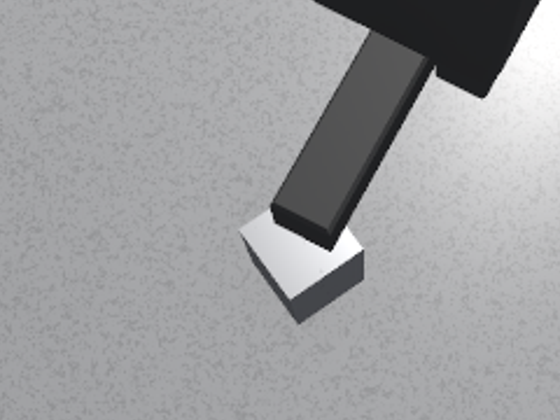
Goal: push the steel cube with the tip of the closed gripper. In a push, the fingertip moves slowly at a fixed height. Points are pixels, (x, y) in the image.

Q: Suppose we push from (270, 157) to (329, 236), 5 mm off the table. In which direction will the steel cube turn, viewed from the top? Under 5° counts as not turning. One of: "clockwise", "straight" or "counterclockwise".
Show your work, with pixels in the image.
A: In the image, it goes mostly down.
The center of mass is at (304, 256). Projected to the push's height, it's at (306, 263).
The push's line passes right of the center of mass.
Pushing down, right of the center of mass, turns it clockwise.
Answer: clockwise
